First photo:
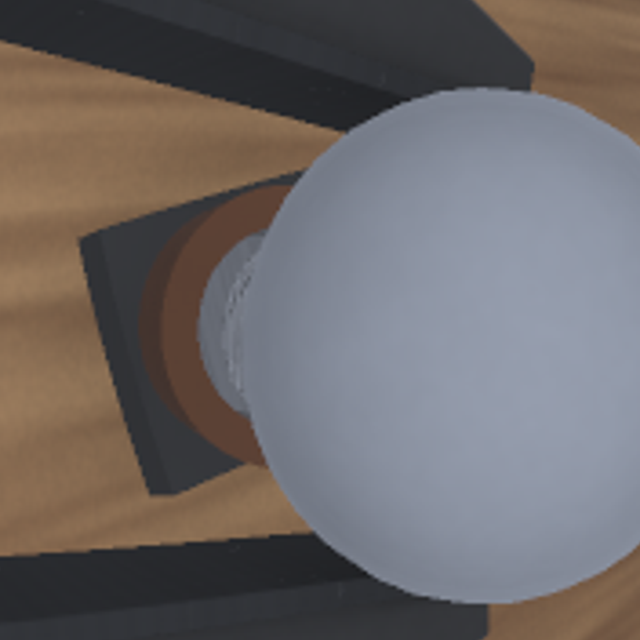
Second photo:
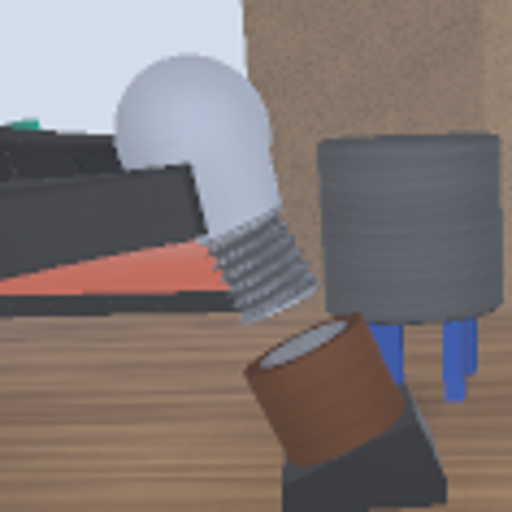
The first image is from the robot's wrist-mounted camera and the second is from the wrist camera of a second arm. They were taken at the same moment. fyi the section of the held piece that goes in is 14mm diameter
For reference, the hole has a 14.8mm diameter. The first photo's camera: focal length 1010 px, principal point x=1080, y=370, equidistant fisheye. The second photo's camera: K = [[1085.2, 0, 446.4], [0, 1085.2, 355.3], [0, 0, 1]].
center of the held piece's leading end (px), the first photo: x=312, y=329
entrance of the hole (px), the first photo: x=289, y=327
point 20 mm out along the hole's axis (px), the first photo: x=373, y=334
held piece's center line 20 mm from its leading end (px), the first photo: x=414, y=339
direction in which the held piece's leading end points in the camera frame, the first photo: [-0.86, -0.06, 0.50]
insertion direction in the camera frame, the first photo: [-0.86, -0.06, 0.50]
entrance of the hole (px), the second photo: x=302, y=343
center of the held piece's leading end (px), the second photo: x=281, y=304
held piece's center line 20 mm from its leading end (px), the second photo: x=221, y=186
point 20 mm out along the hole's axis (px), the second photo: x=243, y=228
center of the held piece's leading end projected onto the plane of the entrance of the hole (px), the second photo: x=302, y=344
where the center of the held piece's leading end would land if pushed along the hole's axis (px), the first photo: x=287, y=327
